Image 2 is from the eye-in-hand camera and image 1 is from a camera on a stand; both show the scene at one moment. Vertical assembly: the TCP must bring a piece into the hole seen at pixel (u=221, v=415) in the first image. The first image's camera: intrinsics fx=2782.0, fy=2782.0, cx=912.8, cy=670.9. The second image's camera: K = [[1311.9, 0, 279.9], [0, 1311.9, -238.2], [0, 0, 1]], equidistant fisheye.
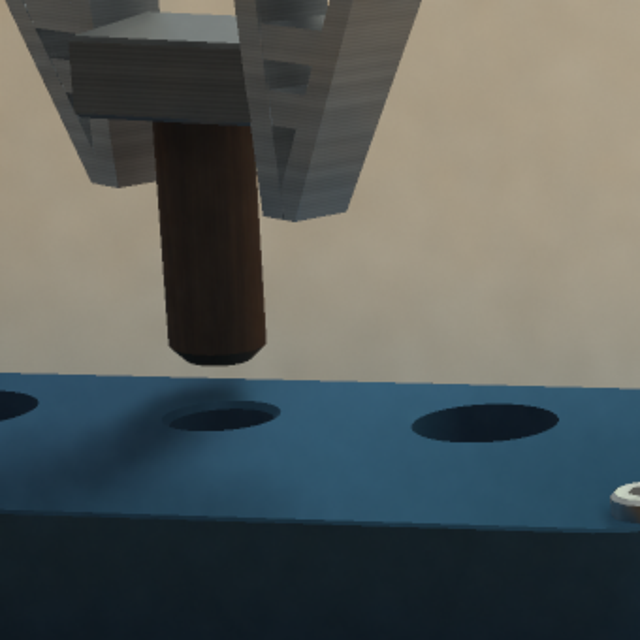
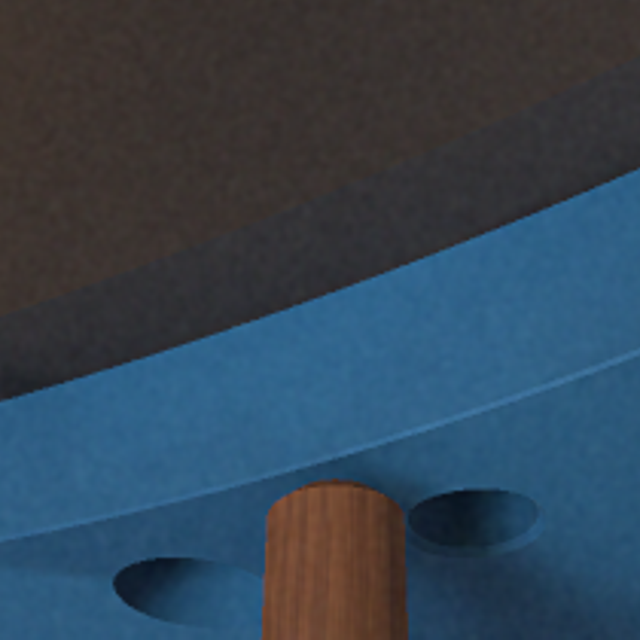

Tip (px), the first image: x=218, y=358
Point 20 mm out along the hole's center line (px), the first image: x=201, y=219
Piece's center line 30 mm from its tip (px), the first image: x=199, y=70
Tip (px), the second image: x=335, y=502
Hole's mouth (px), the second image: x=473, y=525
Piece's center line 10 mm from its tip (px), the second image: x=334, y=617
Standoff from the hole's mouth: 2.7 mm
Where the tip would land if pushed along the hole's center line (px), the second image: x=336, y=473
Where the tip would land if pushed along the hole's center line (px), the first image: x=221, y=382

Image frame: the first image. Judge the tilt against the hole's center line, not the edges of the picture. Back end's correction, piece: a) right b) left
b

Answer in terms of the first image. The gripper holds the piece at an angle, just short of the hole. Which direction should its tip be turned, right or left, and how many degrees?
Right, 2 degrees

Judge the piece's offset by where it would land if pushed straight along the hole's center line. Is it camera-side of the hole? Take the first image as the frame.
No.
